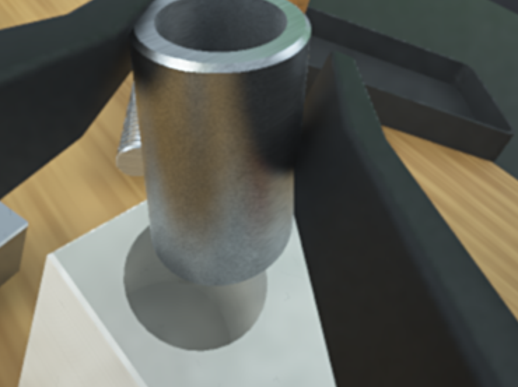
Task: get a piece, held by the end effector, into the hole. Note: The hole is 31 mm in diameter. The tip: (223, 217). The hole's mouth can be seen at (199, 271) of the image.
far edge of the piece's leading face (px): (243, 167)
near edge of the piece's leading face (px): (198, 283)
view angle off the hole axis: 36.7°
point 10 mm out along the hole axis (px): (212, 240)
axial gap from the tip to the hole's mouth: 10.7 mm
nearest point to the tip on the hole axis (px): (213, 237)
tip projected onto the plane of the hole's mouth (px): (209, 250)
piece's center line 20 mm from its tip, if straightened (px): (252, 149)
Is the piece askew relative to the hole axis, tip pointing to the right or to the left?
right
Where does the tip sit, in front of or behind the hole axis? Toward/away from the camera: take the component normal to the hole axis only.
behind
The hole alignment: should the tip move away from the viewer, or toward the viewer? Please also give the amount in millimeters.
toward, 5.7 mm
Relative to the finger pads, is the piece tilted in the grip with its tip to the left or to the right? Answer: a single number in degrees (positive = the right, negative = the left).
20.5
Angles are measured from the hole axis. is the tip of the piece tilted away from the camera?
yes
